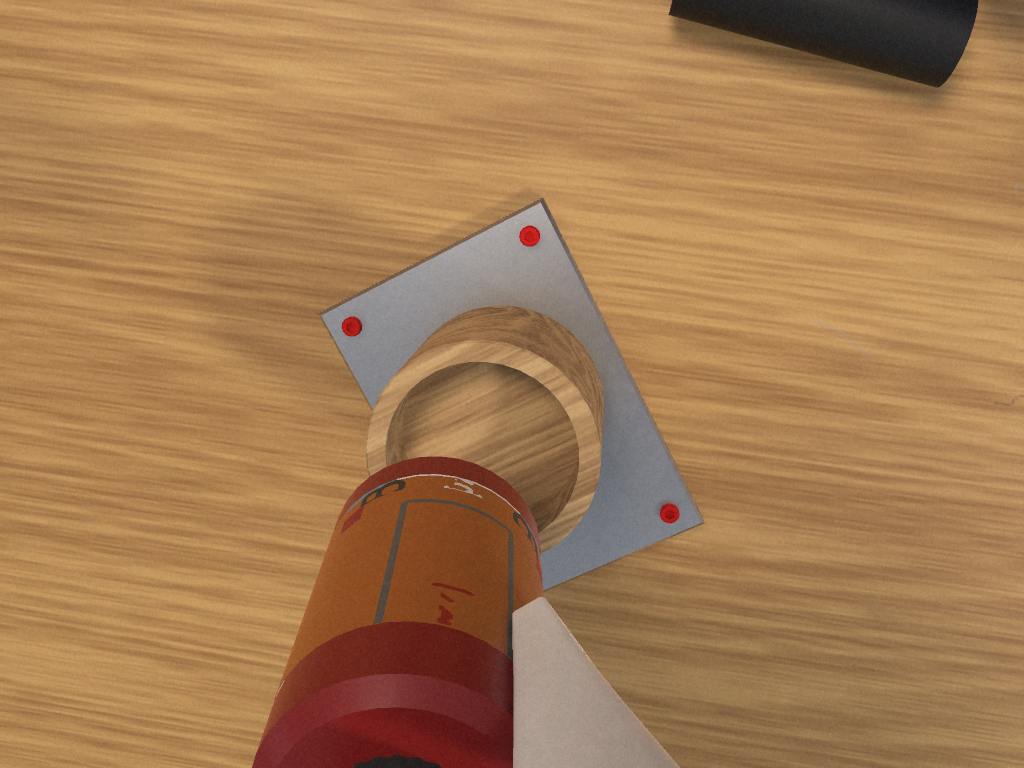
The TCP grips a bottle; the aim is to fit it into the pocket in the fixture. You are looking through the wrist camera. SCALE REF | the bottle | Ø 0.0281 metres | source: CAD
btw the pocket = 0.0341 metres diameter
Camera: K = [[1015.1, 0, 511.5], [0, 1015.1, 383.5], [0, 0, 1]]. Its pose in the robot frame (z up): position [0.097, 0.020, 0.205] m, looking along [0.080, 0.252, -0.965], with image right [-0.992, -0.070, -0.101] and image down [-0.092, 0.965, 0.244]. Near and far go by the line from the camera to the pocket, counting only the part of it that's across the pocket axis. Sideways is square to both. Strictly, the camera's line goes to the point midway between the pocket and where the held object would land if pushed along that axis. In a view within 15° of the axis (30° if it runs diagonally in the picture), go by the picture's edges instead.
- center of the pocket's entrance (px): (481, 457)
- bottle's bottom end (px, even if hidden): (438, 543)
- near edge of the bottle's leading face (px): (469, 470)
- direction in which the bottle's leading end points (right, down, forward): [0.00, -0.34, 0.94]
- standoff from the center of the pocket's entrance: 38.6 mm
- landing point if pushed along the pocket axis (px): (475, 456)
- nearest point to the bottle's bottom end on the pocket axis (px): (445, 545)
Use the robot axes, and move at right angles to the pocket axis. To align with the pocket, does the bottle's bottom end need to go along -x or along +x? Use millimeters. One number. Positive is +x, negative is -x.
-1.0
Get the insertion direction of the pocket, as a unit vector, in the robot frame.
[0.00, 0.00, -1.00]
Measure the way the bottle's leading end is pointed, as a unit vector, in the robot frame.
[0.11, -0.09, -0.99]
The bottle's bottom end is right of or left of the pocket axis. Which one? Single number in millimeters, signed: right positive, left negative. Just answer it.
-1.0
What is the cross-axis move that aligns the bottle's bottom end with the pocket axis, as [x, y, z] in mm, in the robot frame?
[-1.0, 0.1, 0.0]
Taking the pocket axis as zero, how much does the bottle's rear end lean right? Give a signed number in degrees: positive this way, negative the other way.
7
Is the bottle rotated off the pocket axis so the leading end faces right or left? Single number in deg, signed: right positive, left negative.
-7
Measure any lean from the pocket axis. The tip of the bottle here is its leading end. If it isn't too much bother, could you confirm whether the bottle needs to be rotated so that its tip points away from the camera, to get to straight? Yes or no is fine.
Yes
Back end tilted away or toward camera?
away
